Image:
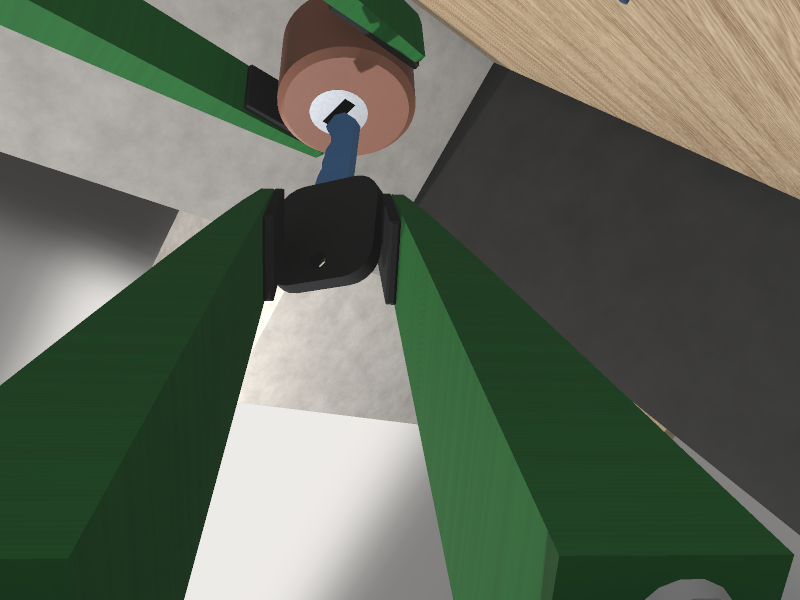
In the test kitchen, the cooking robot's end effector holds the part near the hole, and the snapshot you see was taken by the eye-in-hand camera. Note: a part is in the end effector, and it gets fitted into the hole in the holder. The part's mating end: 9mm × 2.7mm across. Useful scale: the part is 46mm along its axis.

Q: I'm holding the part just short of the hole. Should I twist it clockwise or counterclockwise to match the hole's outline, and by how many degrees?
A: Counterclockwise, 25.4 degrees.

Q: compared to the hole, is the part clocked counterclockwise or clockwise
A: clockwise

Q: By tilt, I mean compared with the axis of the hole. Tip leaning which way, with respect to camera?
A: Toward the camera.

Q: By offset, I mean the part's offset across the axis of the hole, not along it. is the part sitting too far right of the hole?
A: yes

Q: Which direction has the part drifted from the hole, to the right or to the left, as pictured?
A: It has drifted to the right.

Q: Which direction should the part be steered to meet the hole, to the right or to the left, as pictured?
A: It should be steered to the left.

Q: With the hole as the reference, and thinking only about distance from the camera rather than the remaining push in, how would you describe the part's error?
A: Closer to the camera than the target

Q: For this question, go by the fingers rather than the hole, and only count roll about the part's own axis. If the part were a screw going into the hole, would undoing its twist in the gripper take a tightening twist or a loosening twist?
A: It would take a tightening twist of 29.5 degrees.

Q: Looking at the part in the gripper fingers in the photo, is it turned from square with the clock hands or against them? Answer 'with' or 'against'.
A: against

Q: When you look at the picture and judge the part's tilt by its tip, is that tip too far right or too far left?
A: The tip is too far right.

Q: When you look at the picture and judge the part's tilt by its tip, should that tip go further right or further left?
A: The tip should go further left.
